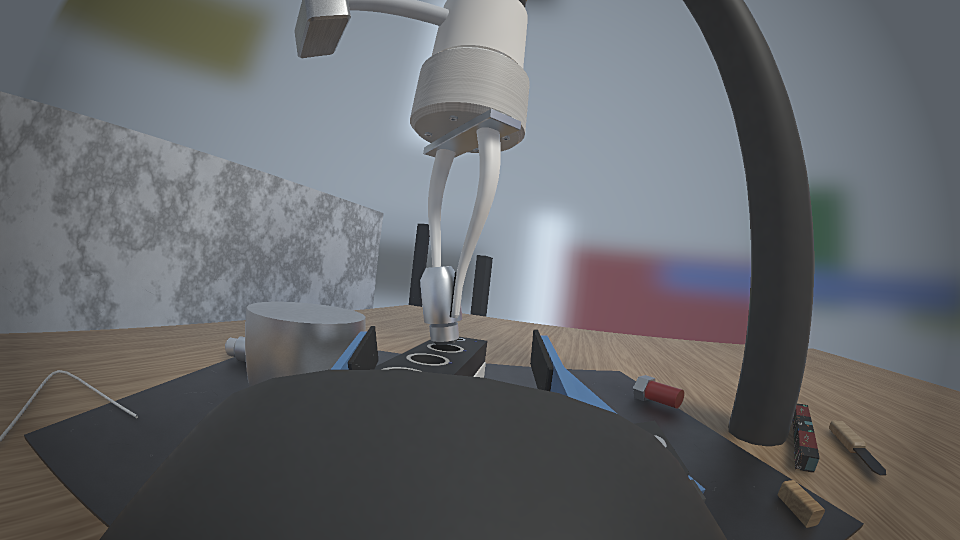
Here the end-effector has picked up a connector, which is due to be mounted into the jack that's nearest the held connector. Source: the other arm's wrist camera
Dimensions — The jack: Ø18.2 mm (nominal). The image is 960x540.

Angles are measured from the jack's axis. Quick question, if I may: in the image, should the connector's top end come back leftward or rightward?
It should come back 11° rightward.

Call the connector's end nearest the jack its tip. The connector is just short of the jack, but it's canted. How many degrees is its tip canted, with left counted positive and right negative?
-11°
